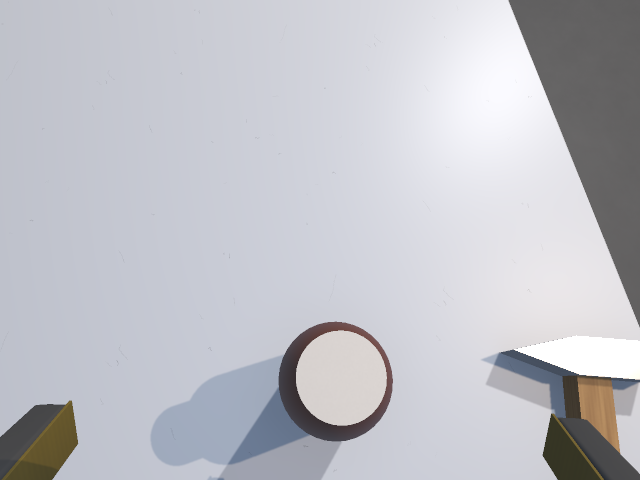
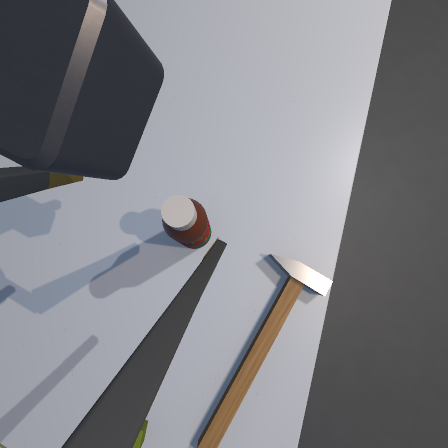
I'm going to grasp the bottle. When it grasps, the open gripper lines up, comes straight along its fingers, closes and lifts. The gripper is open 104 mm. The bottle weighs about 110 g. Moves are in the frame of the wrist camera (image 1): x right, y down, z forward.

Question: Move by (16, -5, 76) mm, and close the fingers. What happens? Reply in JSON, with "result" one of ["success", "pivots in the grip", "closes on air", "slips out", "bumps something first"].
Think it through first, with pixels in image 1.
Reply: Open fingertips: (223, 329) and (489, 336)
Their height above the table: 86 mm
Way in: clear.
The fingers overlap it by 44 mm from their tips.
Width at the pads: 32 mm
Once gripped, the pads press on it head-on.
Weight: about 110 g
Center of mass: (332, 380)
The pads can hold that.
Answer: {"result": "success"}
